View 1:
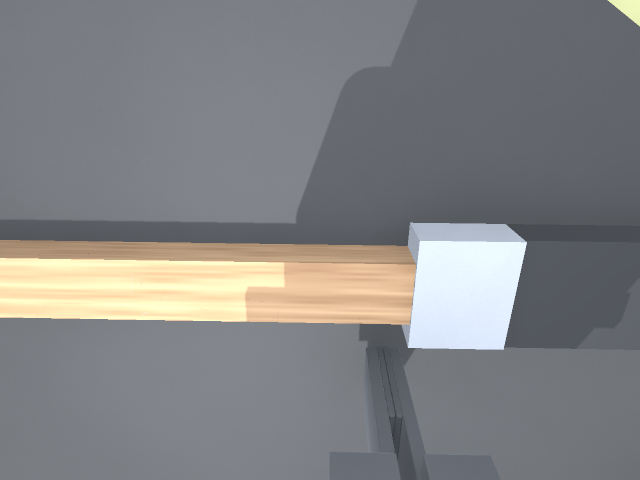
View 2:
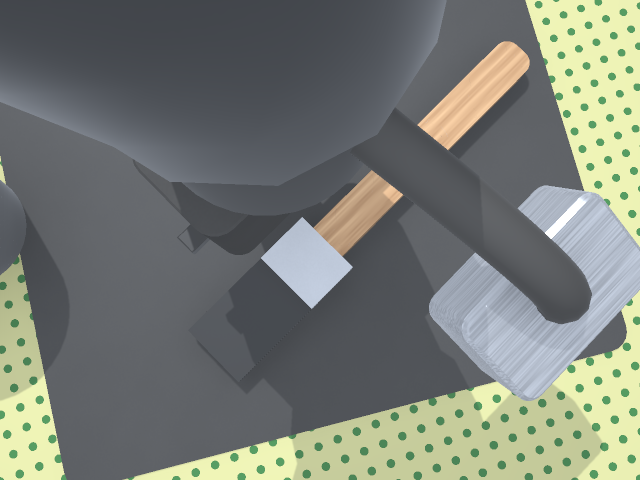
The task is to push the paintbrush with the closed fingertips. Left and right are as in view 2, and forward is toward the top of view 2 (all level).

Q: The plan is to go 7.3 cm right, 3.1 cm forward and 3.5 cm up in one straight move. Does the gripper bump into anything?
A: No
